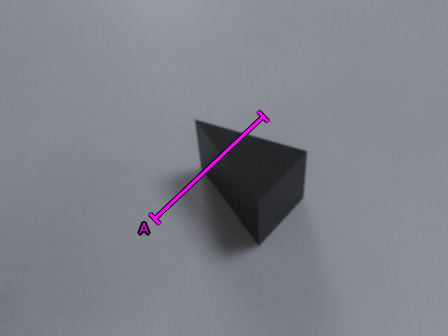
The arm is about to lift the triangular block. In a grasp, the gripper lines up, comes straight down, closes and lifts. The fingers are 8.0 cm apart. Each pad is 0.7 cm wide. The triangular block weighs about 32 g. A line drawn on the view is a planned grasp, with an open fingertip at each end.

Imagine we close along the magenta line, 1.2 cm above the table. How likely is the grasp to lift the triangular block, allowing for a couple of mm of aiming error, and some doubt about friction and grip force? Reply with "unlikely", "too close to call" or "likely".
likely
